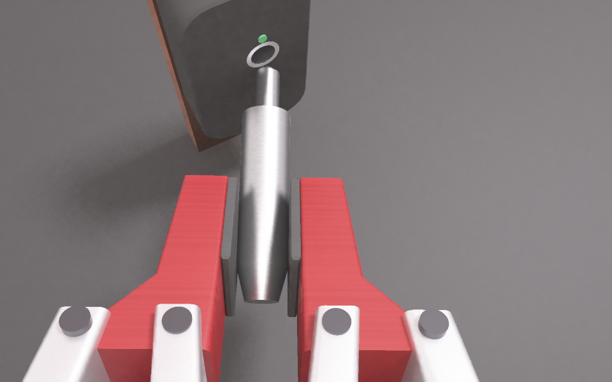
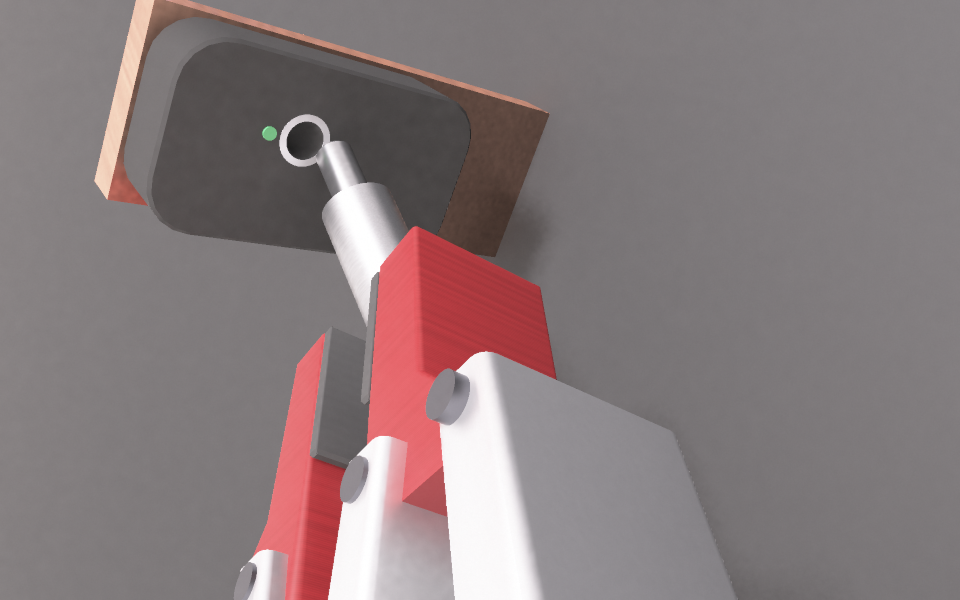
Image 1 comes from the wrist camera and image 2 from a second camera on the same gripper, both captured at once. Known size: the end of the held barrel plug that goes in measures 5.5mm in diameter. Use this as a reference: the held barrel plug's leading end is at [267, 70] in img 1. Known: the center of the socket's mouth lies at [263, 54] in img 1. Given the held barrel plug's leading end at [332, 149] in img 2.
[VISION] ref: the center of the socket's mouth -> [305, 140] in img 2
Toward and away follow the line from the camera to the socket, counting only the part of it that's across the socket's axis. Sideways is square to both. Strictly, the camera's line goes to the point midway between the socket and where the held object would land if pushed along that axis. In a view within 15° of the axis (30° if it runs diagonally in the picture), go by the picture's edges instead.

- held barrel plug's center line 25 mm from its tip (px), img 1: [264, 176]
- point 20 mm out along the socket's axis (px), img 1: [305, 126]
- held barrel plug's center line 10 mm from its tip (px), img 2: [354, 201]
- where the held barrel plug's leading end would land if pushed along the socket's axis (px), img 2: [326, 145]
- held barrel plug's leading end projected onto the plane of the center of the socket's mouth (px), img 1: [263, 64]
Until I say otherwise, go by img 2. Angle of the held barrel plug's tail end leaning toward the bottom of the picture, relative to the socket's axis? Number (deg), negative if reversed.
22.7
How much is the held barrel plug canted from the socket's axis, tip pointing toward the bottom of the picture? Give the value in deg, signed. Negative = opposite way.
-22.7
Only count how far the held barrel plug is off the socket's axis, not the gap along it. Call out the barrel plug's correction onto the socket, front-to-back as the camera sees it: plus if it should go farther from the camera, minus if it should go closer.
-3.3 mm
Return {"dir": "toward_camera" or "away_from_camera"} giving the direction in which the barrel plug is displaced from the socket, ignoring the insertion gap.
{"dir": "away_from_camera"}
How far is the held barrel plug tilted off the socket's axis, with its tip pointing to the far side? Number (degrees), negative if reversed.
-17.3
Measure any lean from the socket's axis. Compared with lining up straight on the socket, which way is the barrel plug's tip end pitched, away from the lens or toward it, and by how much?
Toward the lens, 17.3°
